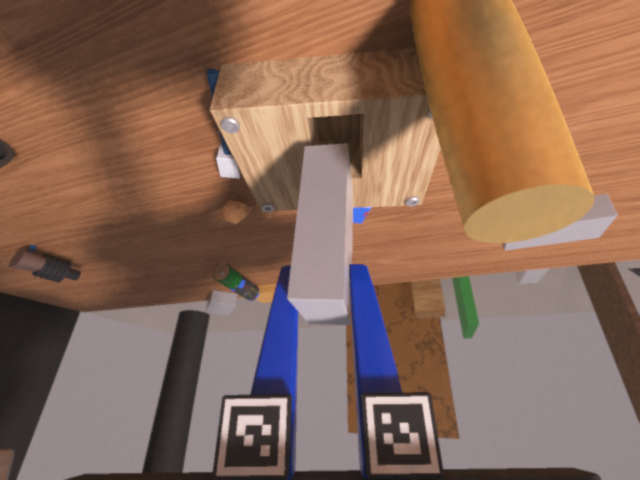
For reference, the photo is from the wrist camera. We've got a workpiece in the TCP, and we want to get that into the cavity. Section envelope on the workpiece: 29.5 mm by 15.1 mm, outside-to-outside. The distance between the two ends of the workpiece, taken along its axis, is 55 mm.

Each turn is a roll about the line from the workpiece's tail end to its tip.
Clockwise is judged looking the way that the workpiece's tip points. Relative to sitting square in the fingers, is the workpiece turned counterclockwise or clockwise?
counterclockwise
